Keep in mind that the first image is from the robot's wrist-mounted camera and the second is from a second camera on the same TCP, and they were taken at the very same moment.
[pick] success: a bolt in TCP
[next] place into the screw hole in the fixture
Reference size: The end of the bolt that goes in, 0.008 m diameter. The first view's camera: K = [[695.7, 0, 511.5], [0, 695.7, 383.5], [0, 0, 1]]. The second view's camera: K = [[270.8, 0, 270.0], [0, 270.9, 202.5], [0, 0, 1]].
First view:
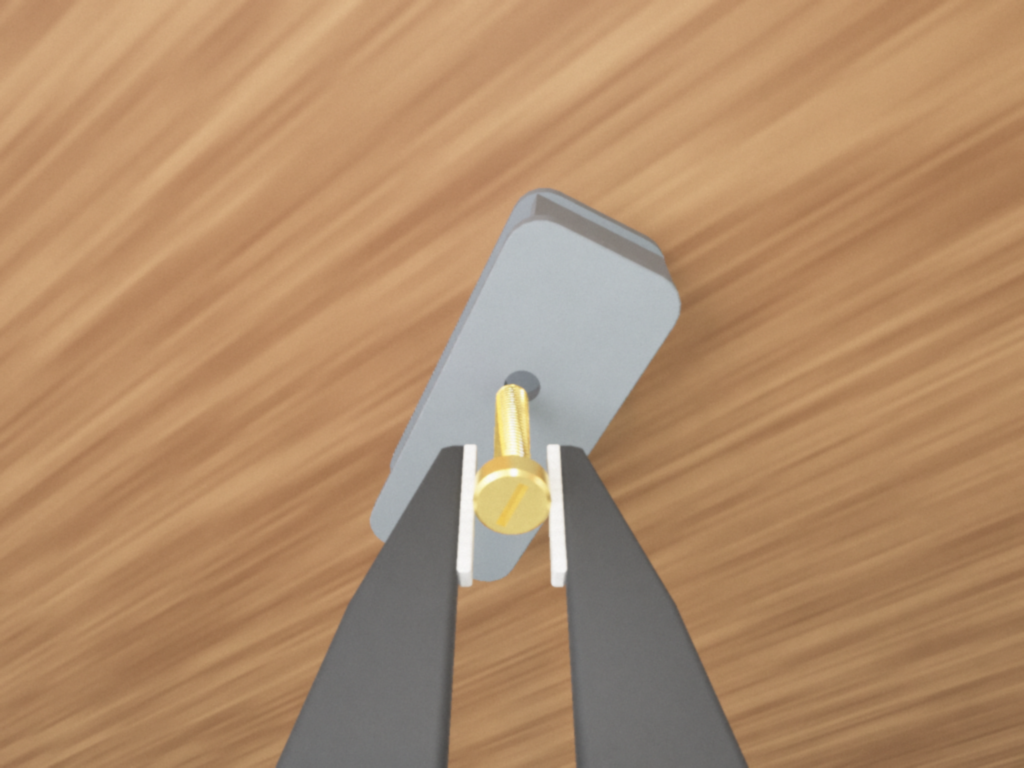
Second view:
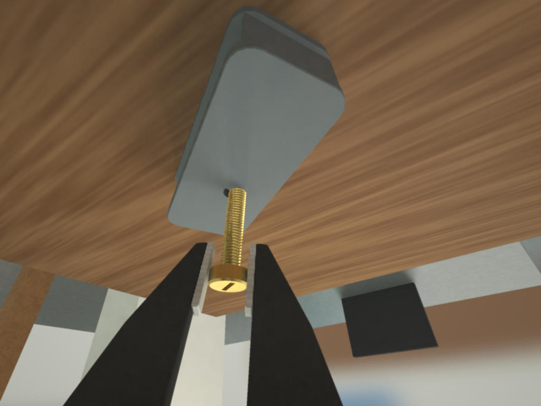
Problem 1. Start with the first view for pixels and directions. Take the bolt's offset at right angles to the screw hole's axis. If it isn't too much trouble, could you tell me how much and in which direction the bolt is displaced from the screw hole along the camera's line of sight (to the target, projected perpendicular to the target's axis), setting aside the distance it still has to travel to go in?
3 mm away from the camera
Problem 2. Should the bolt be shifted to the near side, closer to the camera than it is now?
Yes
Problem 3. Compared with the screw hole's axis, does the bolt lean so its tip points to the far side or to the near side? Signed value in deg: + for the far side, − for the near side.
3
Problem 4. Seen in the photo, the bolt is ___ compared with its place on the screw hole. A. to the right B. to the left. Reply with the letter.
B
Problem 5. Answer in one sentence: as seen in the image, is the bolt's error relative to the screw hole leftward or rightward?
Its error is leftward.
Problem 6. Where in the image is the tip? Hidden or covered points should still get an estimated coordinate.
(512, 398)
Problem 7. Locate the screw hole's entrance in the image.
(522, 386)
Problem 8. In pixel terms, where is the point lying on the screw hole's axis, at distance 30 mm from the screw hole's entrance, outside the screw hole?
(514, 455)
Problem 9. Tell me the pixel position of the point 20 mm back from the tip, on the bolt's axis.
(512, 440)
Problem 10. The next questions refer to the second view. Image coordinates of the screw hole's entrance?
(232, 192)
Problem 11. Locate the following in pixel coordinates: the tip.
(237, 192)
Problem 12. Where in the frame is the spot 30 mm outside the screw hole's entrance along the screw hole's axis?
(230, 249)
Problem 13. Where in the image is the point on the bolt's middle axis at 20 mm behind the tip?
(233, 230)
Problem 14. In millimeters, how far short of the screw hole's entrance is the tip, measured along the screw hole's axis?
2 mm
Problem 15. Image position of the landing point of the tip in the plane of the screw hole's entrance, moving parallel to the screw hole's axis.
(237, 189)
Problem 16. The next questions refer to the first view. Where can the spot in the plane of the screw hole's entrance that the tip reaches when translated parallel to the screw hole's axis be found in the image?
(512, 394)
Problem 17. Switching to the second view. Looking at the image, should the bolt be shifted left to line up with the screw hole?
Yes
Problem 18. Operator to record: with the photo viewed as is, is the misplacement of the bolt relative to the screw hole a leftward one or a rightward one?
Rightward
